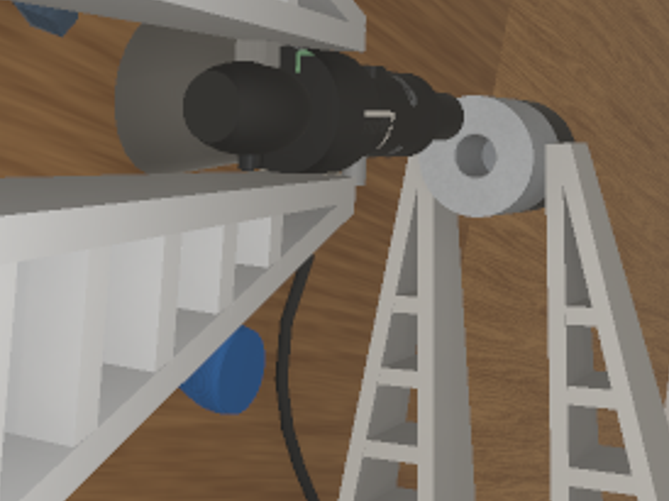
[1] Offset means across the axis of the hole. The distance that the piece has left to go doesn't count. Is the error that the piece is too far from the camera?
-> No

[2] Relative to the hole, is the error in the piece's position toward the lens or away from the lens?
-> Toward the lens

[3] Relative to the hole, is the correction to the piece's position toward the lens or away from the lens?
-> Away from the lens

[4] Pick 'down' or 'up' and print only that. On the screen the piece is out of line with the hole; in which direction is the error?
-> up

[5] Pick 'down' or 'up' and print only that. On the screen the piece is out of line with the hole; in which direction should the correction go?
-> down

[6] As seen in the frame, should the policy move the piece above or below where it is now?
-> Below

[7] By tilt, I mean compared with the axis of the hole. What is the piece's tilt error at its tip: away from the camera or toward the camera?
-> The tip is off by 3° toward the camera.
